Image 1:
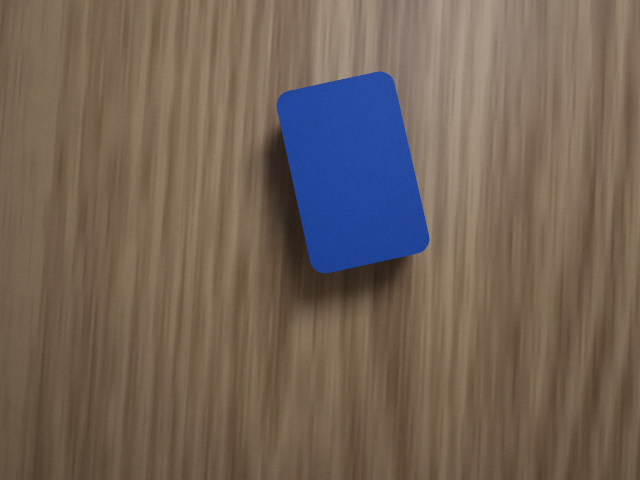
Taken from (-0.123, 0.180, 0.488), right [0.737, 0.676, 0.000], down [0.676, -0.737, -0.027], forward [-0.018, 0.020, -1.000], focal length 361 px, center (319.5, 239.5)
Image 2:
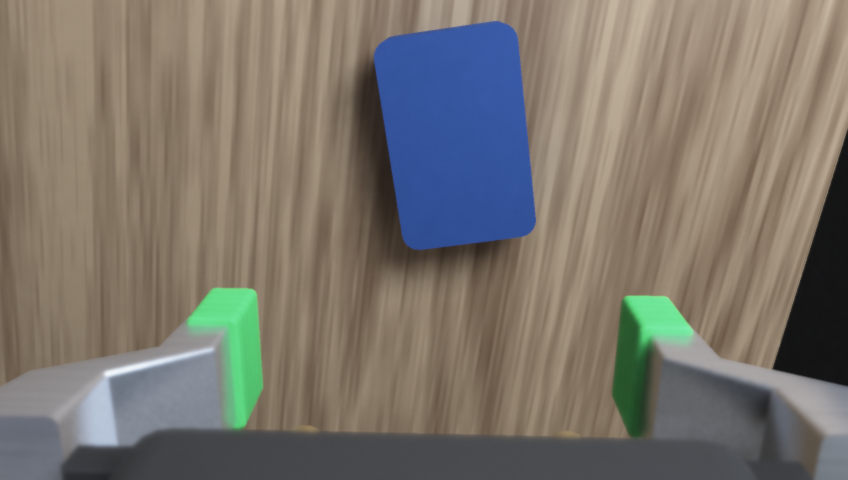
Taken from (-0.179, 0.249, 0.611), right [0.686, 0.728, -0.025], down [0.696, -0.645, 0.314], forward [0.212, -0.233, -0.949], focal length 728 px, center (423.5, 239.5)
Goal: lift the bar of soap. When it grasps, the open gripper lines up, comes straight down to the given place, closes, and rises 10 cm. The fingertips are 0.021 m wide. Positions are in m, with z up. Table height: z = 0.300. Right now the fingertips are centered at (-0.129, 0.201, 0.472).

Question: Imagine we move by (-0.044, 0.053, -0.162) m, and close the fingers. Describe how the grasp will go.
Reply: A finger catches its edge, and pushes it aside.

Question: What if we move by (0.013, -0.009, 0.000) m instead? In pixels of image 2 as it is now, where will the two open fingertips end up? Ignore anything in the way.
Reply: (275, 407) and (619, 415)

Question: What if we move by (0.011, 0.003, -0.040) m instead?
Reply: (332, 295) and (615, 301)

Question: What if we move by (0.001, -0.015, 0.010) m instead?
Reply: (204, 412) and (572, 420)

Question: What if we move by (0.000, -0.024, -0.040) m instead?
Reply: (235, 329) and (512, 335)

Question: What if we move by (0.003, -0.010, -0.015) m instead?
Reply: (257, 345) and (576, 352)

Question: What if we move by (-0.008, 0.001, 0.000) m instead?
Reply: (237, 313) and (596, 320)

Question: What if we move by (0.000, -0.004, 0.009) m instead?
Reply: (234, 375) and (608, 382)
